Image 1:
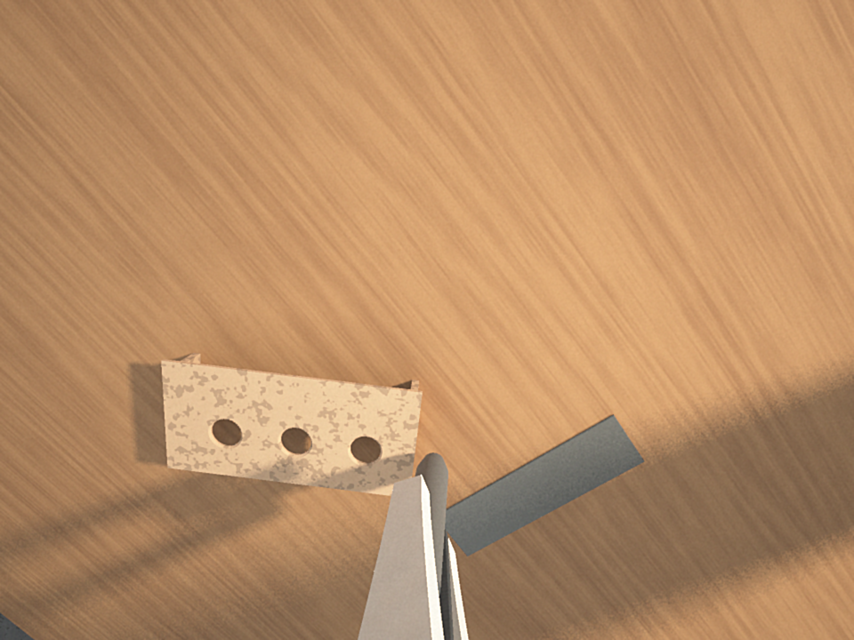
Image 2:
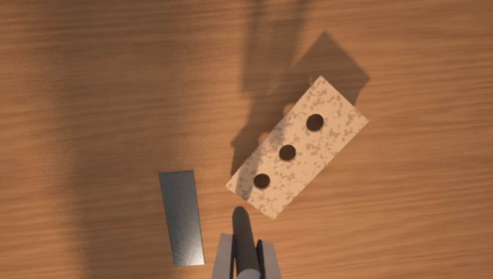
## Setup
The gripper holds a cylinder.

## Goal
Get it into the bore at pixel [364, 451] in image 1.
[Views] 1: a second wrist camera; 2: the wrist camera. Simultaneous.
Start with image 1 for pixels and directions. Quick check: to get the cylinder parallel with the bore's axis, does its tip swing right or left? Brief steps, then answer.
Tip at (433, 462)
10 mm back along its center line: (431, 476)
If it were straight, that would be at (432, 477)
The difference has a component of 1.4 px left
At about 2.61 px/mm, that's 1.4 / 2.61 = 0.5 mm
Its rear end leans asin(0.5 / 10) = 3° that way, so its tip points right
Answer: Left
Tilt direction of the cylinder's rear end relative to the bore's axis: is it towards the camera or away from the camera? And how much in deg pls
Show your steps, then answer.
If it were straight, the cylinder would be seen about 34° from end-on
It's seen about 32° from end-on
Its rear end leans 34 - 32 = 2° towards the camera, so its tip points away from the camera
Answer: Towards, 2°
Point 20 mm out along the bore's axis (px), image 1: (355, 481)
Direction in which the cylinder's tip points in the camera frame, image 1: [0.09, -0.23, 0.97]
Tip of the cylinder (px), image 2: (239, 210)
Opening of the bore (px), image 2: (262, 181)
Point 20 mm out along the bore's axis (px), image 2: (265, 195)
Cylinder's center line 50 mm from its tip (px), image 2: (246, 262)
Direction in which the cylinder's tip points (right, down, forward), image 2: [-0.11, -0.27, 0.96]
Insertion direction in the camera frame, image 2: [-0.05, -0.29, 0.96]
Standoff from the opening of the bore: 3.4 mm
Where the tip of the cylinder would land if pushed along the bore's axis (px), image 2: (239, 208)
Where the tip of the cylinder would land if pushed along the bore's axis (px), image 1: (433, 457)
